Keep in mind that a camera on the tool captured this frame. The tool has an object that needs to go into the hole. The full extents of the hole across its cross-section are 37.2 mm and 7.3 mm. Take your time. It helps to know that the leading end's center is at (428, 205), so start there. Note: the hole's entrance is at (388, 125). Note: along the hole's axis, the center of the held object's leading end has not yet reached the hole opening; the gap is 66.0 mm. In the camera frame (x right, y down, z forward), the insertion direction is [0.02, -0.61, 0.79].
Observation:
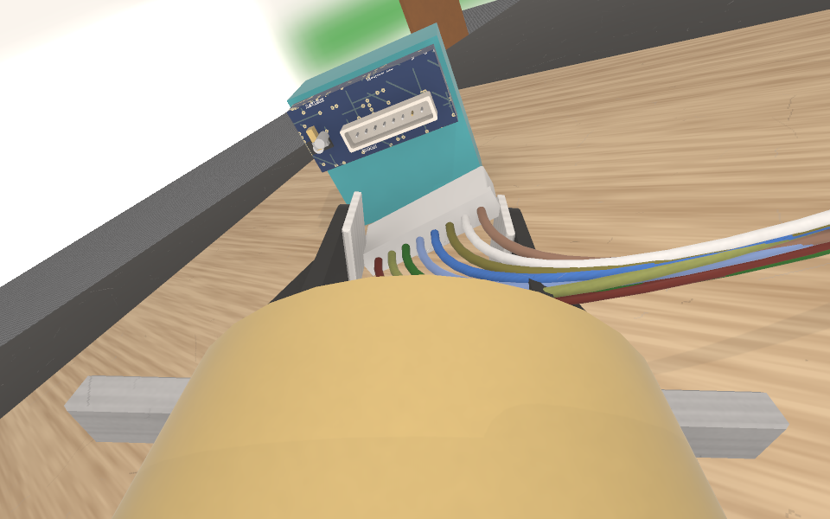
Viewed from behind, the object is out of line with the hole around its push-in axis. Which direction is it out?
Counterclockwise

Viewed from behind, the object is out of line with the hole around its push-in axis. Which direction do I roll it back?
Clockwise

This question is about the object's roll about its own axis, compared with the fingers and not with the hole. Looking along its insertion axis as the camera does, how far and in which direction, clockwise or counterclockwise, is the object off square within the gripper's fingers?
It's 32° counterclockwise off square in the fingers.

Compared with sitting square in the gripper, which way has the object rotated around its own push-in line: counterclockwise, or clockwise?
It has rotated counterclockwise, by 32 degrees.

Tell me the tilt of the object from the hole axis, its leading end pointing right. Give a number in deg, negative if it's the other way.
0

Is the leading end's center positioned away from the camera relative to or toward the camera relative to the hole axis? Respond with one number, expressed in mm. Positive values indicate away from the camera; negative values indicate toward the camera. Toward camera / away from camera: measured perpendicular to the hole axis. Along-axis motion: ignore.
-4

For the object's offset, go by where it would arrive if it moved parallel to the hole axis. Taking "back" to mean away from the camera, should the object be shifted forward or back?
back

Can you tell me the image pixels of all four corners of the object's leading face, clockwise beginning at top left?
(367, 225), (482, 164), (493, 184), (380, 241)

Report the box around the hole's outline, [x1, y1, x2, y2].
[343, 100, 434, 149]

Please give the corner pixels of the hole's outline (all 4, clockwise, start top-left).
(343, 133), (427, 100), (434, 117), (351, 149)

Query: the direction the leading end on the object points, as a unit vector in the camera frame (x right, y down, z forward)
[0.02, -0.61, 0.79]

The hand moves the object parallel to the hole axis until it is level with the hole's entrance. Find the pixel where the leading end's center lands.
(430, 122)
